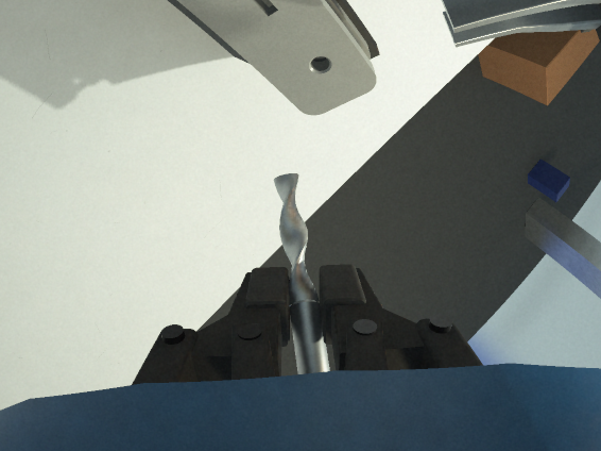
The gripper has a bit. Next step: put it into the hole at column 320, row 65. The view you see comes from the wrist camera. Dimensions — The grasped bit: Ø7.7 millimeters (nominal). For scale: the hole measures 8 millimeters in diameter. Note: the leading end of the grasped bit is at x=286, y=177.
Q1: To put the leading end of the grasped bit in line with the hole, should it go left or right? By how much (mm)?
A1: right, 14.3 mm
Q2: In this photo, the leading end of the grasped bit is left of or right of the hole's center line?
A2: left
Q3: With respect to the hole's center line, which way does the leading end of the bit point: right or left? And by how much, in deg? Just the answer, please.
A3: left, 6 degrees
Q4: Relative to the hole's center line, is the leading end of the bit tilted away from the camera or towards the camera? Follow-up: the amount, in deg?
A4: 0 degrees
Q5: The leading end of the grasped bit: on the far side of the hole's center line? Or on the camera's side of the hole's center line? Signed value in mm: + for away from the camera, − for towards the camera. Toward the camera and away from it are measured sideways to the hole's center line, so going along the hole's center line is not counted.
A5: -8.4
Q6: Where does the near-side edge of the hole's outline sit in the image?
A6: x=320, y=57
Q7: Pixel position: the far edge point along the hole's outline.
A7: x=320, y=72
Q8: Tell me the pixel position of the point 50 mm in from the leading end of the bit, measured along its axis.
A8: x=310, y=346
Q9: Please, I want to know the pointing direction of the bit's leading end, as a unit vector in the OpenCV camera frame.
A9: [-0.14, -0.90, 0.41]
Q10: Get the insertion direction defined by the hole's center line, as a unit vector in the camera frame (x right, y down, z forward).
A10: [-0.04, -0.91, 0.42]
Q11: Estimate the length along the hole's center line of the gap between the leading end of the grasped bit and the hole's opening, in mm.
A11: 64.2 mm
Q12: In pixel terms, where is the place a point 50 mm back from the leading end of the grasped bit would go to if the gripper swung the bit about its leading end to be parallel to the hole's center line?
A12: x=290, y=348
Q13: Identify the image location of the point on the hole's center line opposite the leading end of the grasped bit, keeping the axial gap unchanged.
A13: x=333, y=190
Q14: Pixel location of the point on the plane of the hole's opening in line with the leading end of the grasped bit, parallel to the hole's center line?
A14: x=284, y=51
